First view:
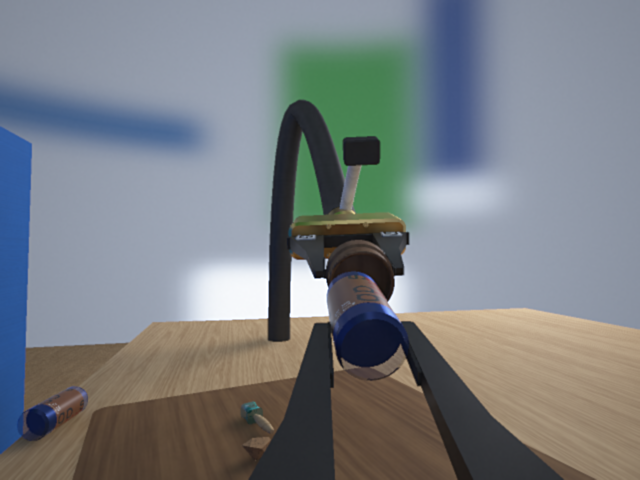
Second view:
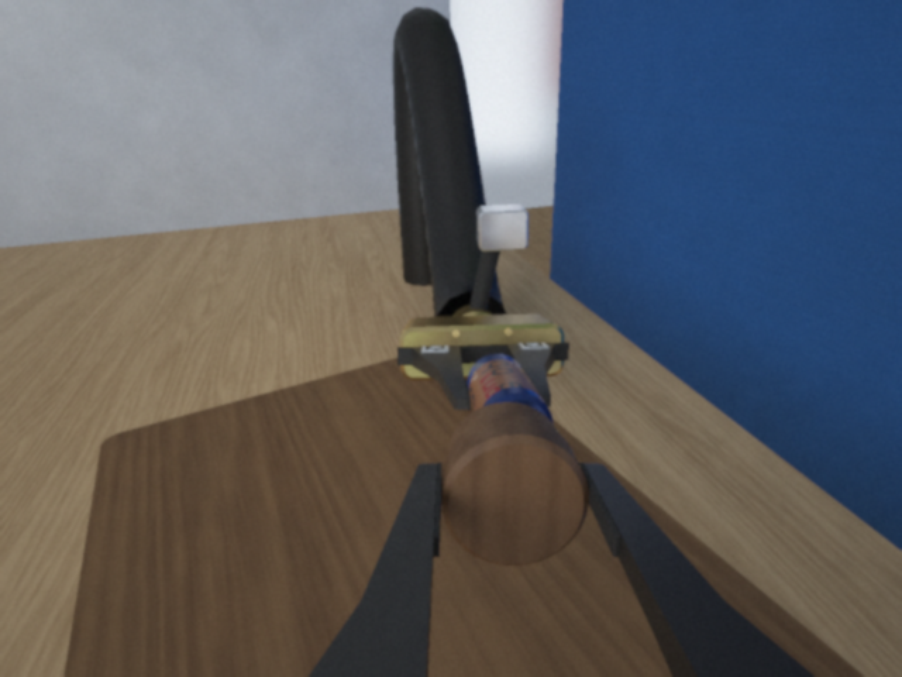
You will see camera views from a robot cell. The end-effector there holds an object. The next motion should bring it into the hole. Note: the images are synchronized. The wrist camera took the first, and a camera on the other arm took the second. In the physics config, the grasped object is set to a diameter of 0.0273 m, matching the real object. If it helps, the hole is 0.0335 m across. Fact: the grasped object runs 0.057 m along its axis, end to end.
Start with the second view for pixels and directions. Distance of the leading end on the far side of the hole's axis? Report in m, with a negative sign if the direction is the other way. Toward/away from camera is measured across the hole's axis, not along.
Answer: 0.002
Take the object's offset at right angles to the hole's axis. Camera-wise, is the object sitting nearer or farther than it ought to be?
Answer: farther
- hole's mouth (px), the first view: (361, 283)
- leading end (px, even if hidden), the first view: (352, 296)
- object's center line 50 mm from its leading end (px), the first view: (369, 340)
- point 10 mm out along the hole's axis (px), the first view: (363, 289)
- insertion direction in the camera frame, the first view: [0.01, -0.17, 0.99]
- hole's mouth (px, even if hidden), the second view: (505, 455)
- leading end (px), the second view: (518, 429)
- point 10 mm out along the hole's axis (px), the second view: (502, 442)
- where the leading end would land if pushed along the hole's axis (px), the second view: (526, 456)
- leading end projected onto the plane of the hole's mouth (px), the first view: (349, 284)
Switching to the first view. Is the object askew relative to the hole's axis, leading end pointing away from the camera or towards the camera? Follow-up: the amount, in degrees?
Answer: towards, 2 deg
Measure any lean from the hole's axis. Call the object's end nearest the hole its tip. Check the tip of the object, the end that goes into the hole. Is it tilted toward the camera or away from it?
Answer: Toward the camera
